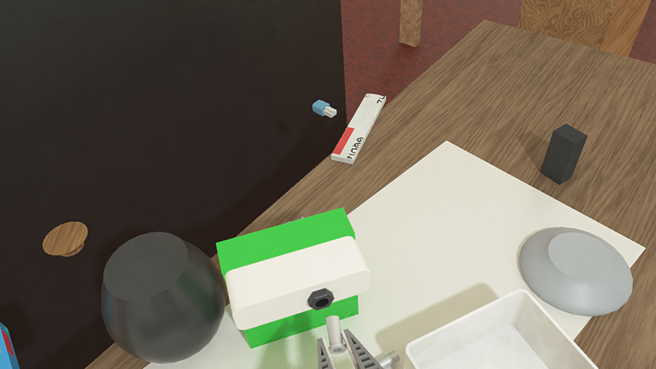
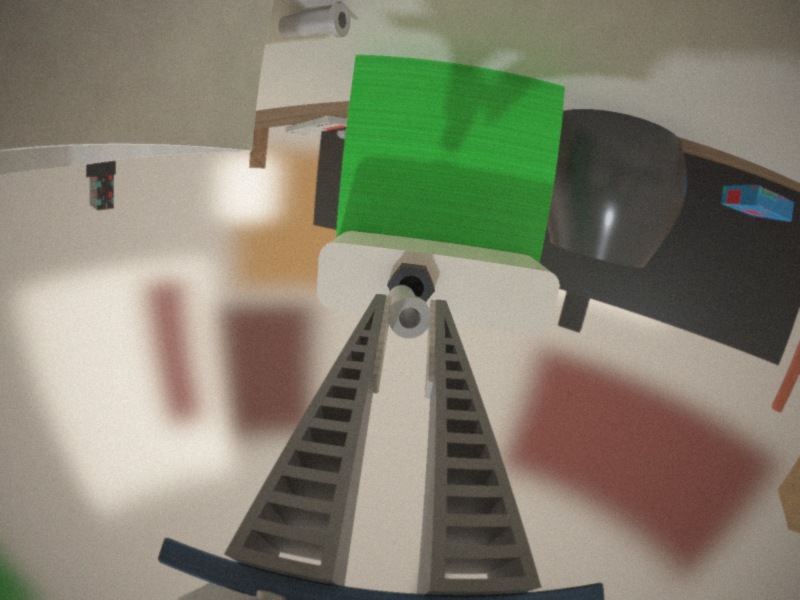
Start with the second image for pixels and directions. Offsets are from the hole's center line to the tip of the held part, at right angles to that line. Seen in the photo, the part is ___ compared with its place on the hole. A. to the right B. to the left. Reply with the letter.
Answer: B
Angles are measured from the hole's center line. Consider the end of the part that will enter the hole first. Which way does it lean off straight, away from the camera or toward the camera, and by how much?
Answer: Away from the camera, 4.8°
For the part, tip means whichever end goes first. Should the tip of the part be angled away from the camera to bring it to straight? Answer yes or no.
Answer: no
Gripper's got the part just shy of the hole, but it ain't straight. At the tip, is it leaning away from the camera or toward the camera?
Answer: Away
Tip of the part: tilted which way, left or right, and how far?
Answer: 9.4° to the left
